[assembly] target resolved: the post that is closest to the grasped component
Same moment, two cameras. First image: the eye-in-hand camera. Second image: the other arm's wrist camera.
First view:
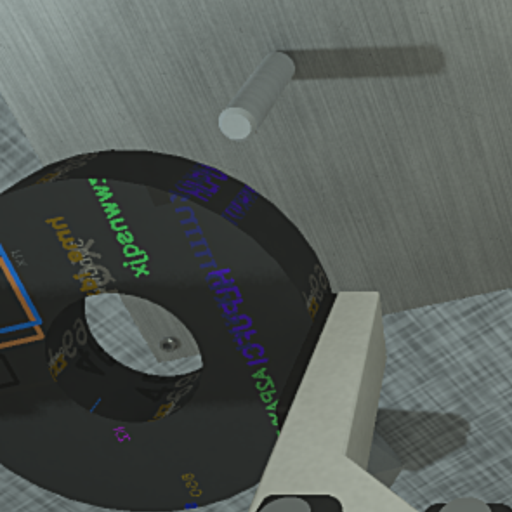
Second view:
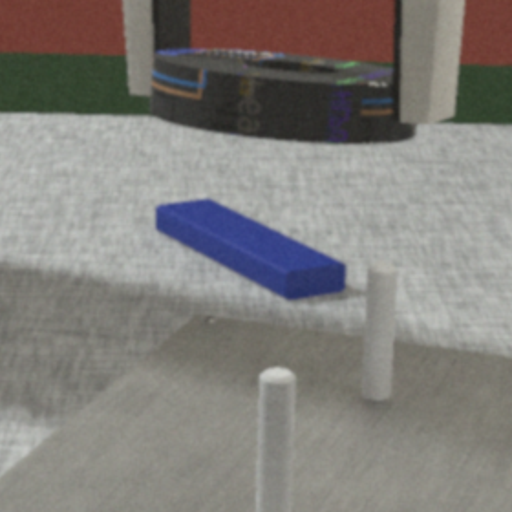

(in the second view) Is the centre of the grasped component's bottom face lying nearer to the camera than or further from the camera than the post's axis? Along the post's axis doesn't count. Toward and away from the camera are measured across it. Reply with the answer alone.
nearer
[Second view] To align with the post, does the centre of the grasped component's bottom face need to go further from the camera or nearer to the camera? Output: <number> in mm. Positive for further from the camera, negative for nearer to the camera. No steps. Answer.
6.3
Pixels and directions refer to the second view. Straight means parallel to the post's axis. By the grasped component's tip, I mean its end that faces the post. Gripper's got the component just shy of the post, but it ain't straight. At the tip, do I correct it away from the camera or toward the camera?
Away
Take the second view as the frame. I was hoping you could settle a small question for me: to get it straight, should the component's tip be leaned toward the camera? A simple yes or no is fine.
No
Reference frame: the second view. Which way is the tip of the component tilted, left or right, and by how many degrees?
Left, 3 degrees
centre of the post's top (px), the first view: [236, 126]
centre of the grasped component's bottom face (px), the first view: [157, 317]
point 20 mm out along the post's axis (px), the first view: [200, 176]
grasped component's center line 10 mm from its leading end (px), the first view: [124, 359]
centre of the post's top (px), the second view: [277, 372]
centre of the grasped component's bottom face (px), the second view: [282, 123]
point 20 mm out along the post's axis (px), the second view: [281, 271]
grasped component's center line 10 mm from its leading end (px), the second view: [287, 66]
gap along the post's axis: 49.6 mm
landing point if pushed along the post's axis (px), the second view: [274, 384]
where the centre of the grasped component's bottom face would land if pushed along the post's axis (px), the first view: [256, 154]
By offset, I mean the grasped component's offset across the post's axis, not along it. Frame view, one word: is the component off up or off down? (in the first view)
down
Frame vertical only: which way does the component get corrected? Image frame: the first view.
Toward the top
